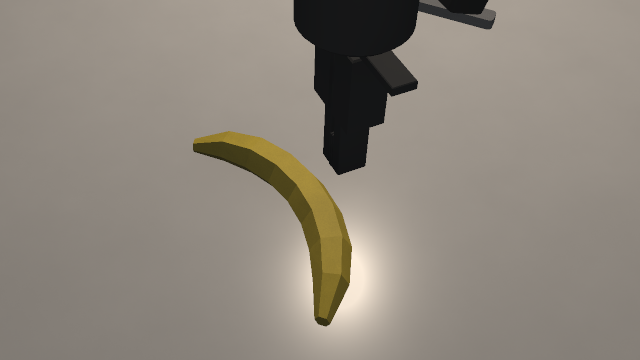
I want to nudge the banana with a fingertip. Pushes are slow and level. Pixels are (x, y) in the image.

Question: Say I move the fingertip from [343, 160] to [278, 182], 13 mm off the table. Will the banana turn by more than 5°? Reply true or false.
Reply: true
